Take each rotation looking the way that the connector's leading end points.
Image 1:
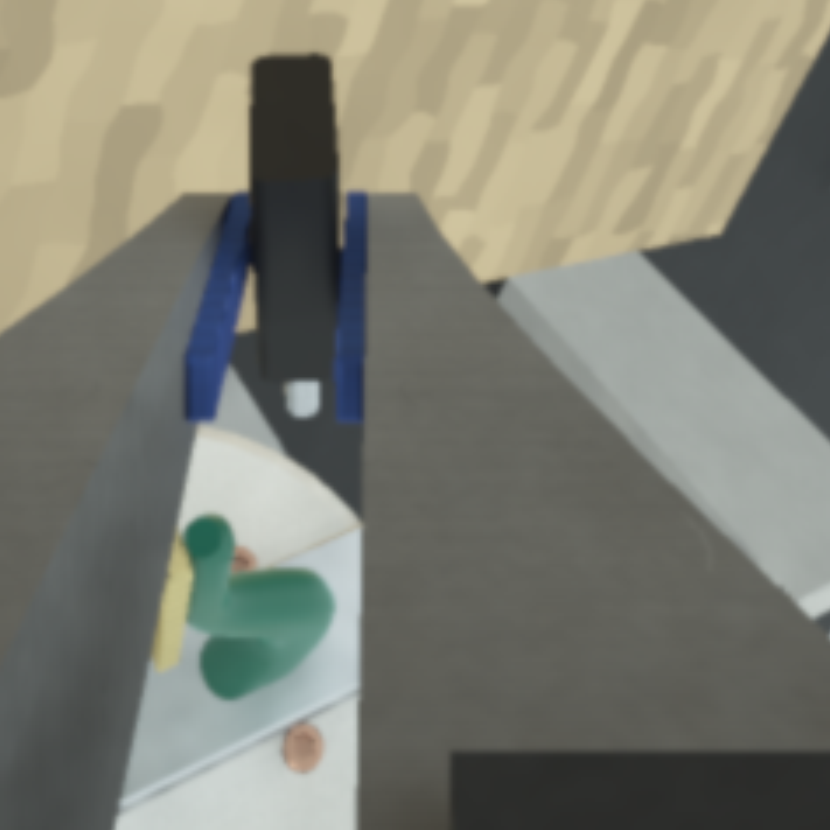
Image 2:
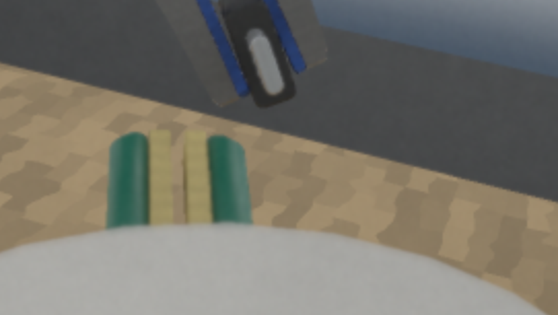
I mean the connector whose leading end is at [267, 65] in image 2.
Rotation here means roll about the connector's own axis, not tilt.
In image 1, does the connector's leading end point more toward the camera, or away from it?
Away
